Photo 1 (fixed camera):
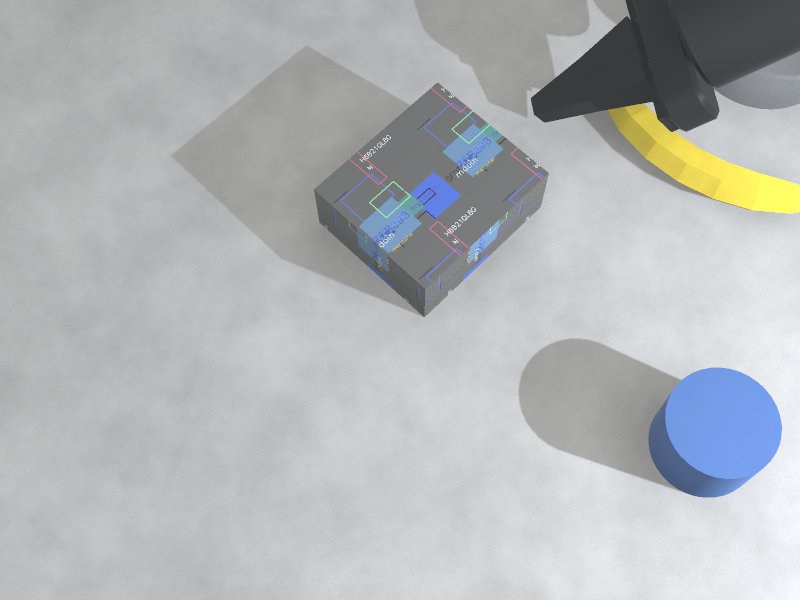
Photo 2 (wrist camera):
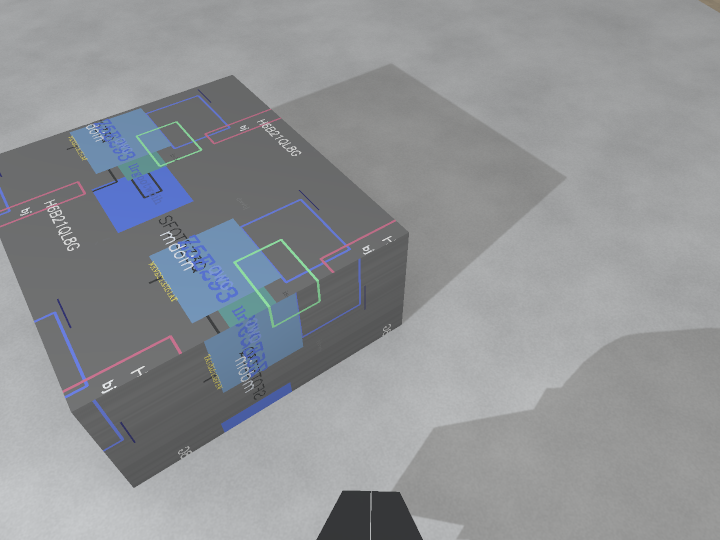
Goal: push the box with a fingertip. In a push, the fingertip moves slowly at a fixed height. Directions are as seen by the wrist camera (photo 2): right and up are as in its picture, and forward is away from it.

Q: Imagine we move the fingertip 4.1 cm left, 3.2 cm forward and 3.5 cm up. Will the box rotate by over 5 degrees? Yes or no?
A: No

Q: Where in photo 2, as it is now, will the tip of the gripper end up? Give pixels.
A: (237, 353)
